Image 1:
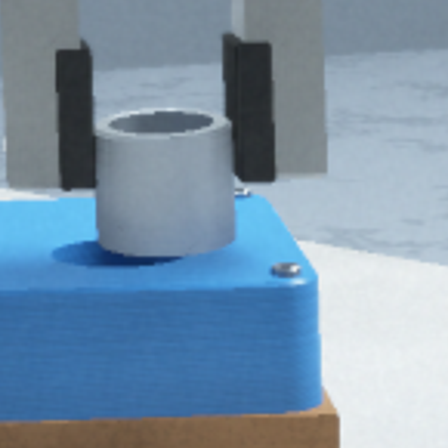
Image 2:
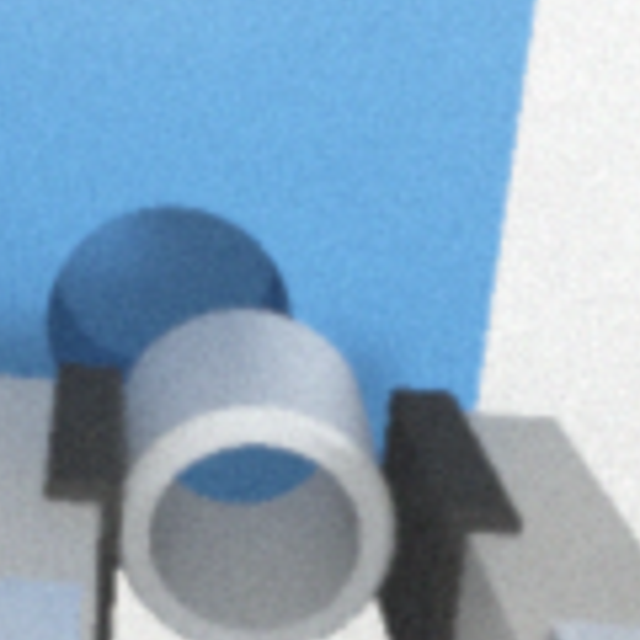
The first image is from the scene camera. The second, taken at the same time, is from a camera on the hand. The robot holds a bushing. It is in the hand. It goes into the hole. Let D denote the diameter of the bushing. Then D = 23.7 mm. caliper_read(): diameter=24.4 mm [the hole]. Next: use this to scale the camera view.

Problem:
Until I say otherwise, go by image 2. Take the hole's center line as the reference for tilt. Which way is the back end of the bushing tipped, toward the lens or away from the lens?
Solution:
Away from the lens

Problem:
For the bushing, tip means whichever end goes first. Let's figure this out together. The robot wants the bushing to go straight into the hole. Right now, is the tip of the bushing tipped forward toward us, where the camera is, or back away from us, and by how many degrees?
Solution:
Forward toward us, 3.8 degrees.

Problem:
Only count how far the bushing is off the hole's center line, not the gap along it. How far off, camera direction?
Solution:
9.4 mm too far from the camera.

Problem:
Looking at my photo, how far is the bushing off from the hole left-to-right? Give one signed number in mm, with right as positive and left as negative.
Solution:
+5.7 mm

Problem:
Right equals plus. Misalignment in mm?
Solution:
5.7 mm

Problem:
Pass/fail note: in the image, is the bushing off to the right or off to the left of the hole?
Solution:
Off to the right
